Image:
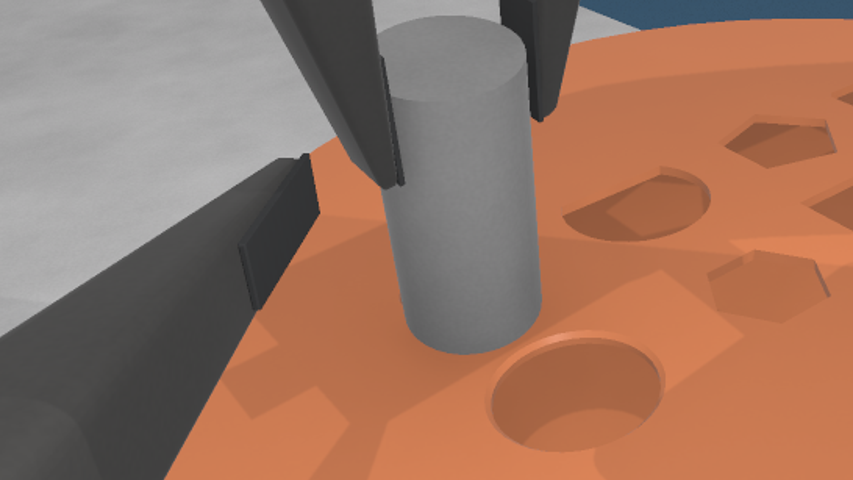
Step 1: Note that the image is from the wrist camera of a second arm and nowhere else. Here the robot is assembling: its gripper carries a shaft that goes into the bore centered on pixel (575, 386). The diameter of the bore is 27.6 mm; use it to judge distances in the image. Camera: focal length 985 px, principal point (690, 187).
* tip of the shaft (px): (473, 303)
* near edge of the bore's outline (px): (589, 444)
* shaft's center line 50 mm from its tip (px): (444, 65)
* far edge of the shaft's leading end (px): (468, 258)
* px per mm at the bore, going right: 6.2
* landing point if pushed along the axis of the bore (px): (476, 314)
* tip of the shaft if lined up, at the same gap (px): (573, 374)
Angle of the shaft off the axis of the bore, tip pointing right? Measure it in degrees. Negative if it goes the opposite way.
-4
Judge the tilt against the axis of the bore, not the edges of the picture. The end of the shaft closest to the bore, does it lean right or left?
It leans left.
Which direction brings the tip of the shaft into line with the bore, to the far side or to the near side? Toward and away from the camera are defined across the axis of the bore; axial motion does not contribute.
near side
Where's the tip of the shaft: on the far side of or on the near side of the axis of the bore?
far side
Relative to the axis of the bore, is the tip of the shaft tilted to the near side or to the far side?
far side
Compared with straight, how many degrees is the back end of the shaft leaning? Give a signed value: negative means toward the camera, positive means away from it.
-10°
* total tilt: 11°
